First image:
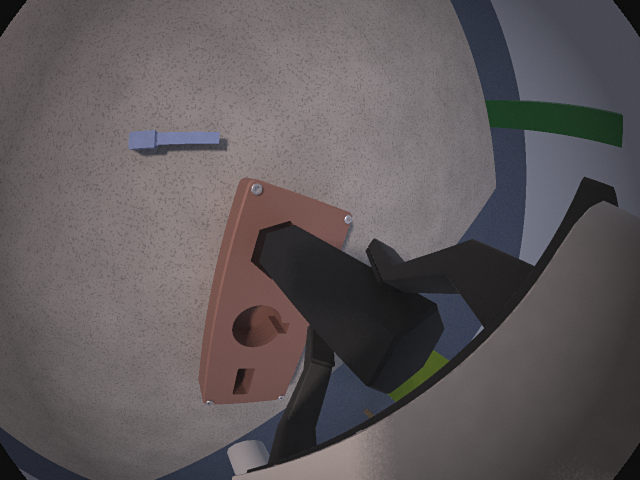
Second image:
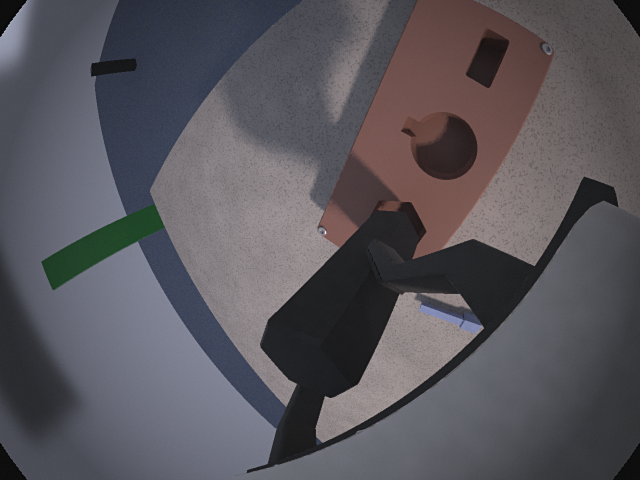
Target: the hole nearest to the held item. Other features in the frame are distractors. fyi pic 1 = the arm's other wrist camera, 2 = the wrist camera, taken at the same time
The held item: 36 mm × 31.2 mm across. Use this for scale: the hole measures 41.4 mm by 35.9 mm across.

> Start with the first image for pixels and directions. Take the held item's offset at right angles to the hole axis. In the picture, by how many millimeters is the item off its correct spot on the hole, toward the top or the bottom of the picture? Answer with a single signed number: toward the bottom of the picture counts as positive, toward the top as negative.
-1.7 mm
